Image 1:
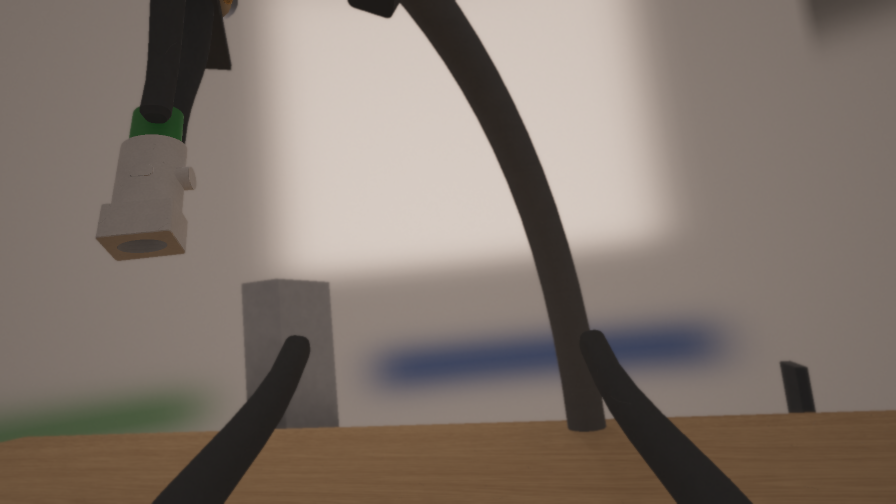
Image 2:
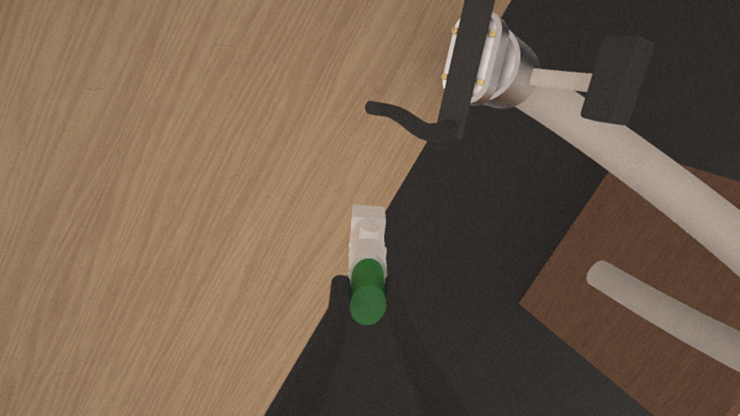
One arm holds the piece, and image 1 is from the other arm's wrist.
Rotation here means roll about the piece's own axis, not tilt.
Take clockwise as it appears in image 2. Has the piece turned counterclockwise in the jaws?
No
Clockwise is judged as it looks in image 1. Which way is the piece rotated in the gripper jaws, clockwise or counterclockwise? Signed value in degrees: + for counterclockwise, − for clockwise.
6
